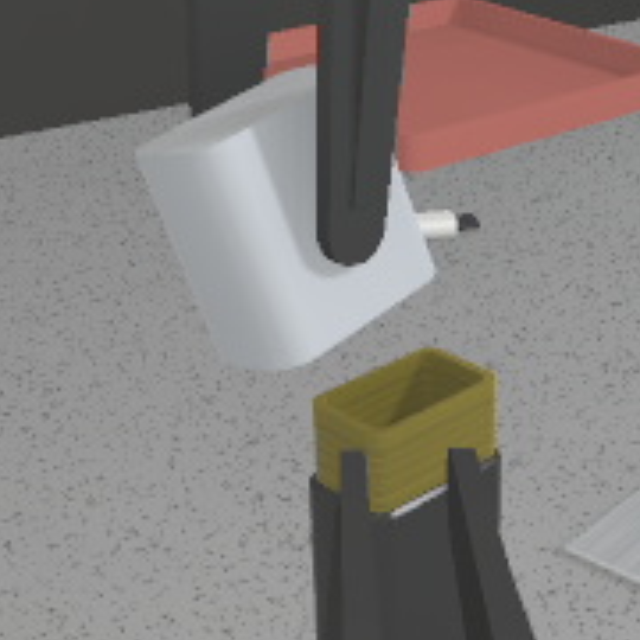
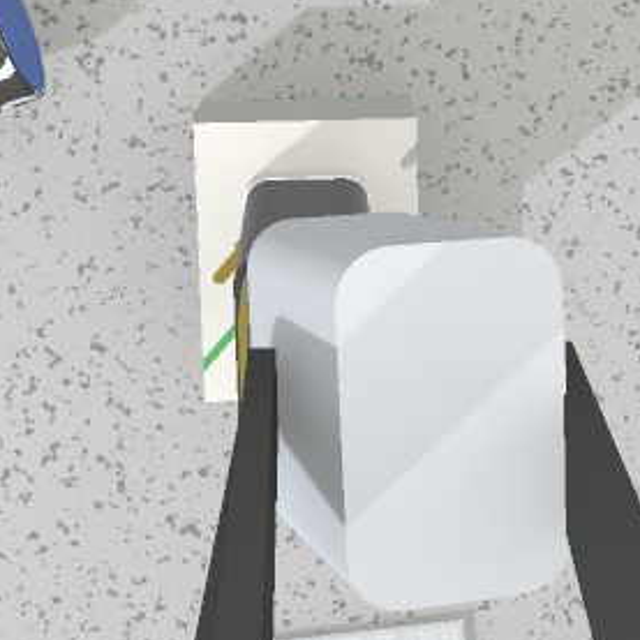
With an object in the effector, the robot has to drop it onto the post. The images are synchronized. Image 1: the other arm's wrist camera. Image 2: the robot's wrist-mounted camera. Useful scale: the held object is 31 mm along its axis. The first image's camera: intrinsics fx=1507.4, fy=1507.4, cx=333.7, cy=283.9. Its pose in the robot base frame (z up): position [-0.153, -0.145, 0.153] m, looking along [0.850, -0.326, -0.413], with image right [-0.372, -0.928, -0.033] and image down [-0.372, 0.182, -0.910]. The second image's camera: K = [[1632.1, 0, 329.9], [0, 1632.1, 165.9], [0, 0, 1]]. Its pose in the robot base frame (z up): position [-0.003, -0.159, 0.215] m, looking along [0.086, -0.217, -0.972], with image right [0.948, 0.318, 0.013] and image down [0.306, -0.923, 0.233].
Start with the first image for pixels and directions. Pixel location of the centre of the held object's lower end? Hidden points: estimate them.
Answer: (329, 316)
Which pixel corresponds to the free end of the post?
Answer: (404, 388)
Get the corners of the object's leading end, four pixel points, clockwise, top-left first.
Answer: (209, 363), (360, 265), (449, 269), (293, 375)
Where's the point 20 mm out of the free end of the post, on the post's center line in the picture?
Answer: (402, 258)
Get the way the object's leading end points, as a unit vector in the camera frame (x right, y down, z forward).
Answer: [0.34, 0.89, 0.31]
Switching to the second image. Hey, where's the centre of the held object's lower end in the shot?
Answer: (347, 363)
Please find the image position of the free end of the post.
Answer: (308, 408)
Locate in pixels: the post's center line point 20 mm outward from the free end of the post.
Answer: (308, 487)
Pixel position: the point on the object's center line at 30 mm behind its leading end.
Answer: (453, 421)
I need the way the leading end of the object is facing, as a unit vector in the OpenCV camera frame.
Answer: [-0.27, -0.04, 0.96]
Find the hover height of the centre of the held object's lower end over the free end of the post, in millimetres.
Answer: 13 mm
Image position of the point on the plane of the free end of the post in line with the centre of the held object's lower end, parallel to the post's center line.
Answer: (344, 319)
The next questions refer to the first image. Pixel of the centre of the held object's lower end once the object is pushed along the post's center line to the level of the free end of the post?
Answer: (332, 402)
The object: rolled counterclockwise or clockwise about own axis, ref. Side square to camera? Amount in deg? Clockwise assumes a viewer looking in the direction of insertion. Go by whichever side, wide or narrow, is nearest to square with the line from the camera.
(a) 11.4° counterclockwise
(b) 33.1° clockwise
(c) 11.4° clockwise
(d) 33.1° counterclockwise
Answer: d
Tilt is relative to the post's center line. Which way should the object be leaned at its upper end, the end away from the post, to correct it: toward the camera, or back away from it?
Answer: Toward the camera
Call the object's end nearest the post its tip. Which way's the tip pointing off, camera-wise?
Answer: Toward the camera.
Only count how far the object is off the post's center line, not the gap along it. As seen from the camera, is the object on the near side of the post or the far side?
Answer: near
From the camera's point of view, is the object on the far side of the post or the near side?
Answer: The near side
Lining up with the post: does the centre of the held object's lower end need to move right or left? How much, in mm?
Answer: right, 10 mm
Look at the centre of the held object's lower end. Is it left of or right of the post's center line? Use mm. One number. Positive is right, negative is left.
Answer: -10
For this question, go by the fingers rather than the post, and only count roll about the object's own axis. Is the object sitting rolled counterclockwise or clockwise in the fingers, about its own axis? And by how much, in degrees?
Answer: counterclockwise, 1.5°
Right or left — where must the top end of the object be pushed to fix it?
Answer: It must be pushed to the right.
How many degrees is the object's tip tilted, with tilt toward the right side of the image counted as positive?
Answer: 18.1°
